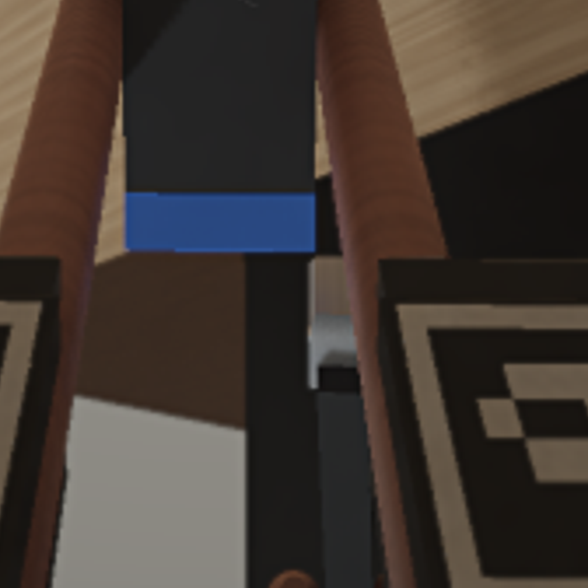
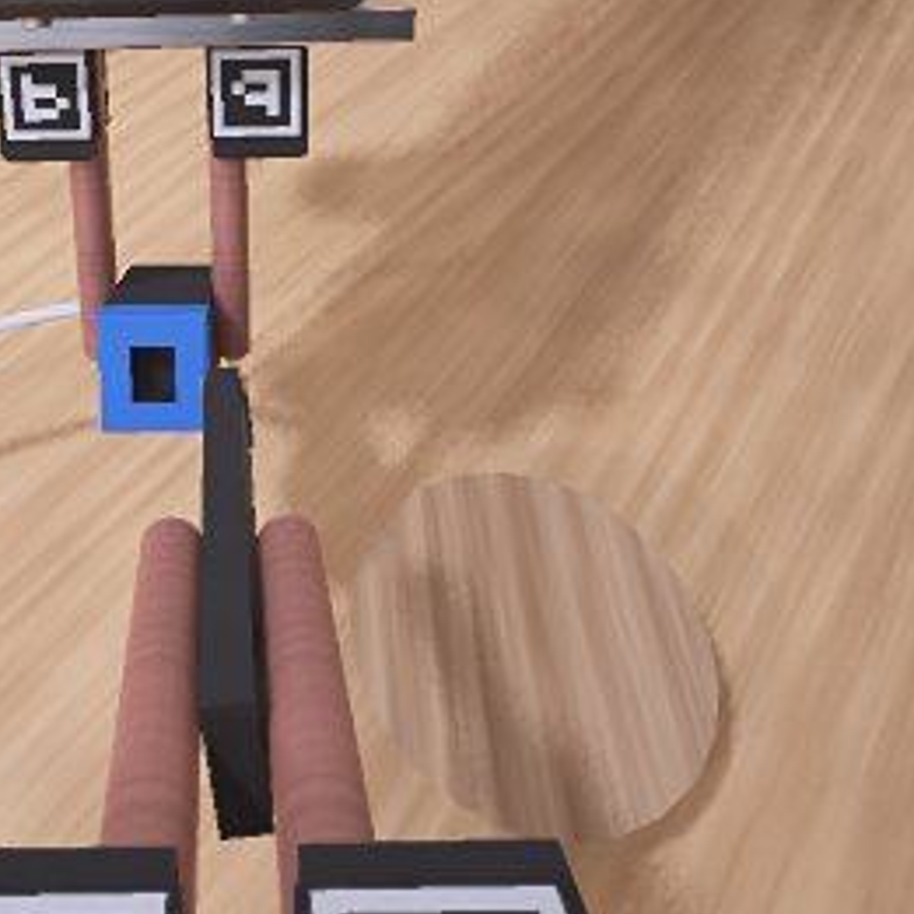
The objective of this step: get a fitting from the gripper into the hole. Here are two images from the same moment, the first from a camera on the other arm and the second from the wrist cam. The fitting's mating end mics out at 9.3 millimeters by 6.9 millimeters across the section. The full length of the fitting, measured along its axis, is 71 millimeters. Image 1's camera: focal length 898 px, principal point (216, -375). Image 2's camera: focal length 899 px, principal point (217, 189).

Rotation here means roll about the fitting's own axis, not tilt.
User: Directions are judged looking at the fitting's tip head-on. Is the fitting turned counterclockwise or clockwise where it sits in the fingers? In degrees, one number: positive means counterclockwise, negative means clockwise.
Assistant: -6
